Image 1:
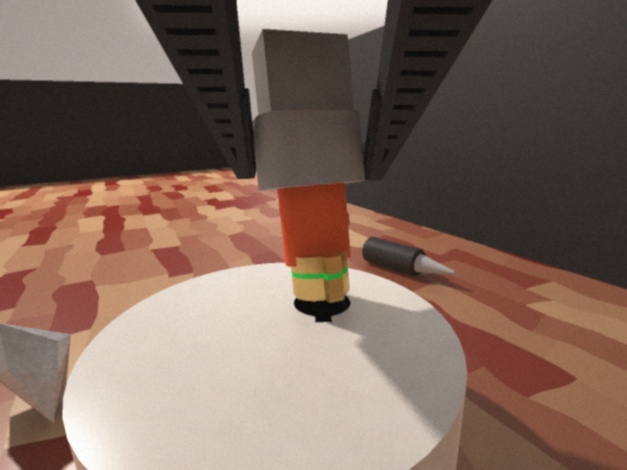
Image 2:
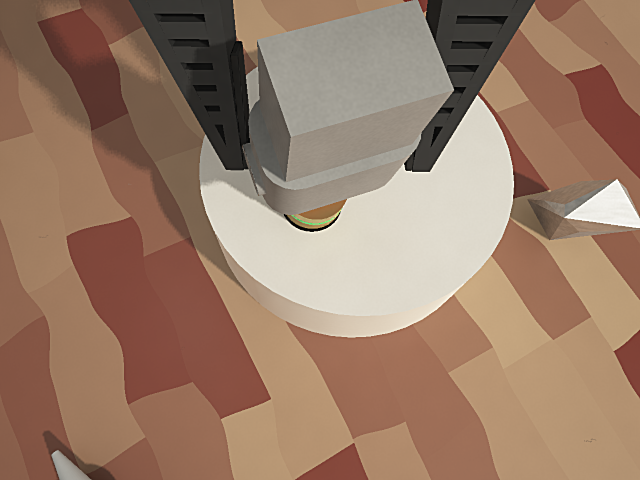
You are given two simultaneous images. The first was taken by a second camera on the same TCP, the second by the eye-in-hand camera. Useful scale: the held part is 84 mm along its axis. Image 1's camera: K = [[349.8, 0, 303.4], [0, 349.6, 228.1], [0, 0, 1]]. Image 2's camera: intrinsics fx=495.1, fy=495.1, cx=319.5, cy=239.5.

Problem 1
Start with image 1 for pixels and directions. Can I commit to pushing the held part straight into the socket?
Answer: Not yet. Swing the held part's rear end 4° right and 11° closer to the camera, pivoting on its tip. Roll it 21° clockwise, as seen from its rear end. Then slide it straight in.
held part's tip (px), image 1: [321, 292]
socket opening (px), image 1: [321, 302]
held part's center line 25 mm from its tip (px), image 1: [315, 221]
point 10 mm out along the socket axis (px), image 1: [321, 275]
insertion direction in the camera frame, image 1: [0.03, 0.96, 0.29]
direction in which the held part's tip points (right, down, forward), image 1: [0.10, 0.99, 0.08]
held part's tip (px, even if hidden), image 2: [311, 199]
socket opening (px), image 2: [311, 204]
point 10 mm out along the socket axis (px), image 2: [312, 190]
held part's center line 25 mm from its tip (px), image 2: [319, 176]
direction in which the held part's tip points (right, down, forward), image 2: [-0.10, 0.18, 0.98]
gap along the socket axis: 3.6 mm
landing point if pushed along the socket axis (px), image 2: [311, 204]
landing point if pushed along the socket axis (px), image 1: [321, 301]
